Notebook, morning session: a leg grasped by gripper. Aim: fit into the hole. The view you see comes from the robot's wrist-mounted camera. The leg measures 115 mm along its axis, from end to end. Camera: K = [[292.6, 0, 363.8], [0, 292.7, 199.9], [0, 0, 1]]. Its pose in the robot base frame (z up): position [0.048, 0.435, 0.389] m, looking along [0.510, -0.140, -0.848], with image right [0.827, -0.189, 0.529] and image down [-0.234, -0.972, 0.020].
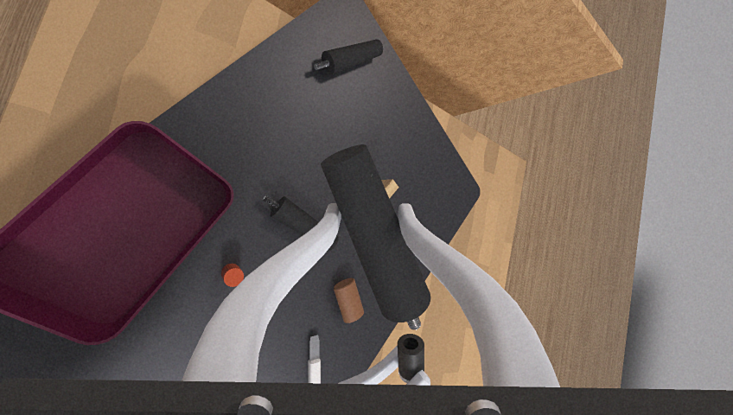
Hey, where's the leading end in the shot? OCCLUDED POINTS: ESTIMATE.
[415, 324]
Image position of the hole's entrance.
[410, 343]
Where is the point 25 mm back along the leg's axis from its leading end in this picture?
[402, 295]
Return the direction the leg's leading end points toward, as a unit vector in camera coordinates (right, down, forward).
[0.36, 0.85, 0.38]
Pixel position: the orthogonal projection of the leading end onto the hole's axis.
[410, 328]
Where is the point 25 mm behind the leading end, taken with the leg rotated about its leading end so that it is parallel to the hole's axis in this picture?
[414, 291]
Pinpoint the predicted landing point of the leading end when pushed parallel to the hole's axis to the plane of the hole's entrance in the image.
[415, 339]
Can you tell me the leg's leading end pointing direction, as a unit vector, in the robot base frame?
[0.29, -0.95, -0.12]
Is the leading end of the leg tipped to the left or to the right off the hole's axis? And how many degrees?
16 degrees right
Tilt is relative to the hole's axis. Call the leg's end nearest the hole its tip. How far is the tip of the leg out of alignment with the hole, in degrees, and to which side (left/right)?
16 degrees, right
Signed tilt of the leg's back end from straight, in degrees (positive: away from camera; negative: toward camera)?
-6°
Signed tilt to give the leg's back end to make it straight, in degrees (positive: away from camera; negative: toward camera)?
+6°
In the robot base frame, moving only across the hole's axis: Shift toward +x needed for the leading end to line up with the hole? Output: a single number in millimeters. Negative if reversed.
-4.3
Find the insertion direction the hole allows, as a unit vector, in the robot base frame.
[0.02, -0.97, -0.24]
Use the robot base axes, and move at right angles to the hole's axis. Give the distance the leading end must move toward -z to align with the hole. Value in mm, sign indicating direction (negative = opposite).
-0.5
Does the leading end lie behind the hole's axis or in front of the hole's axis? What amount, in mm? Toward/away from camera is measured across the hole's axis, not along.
3.3 mm behind
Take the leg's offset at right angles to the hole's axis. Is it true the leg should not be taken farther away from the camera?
Yes
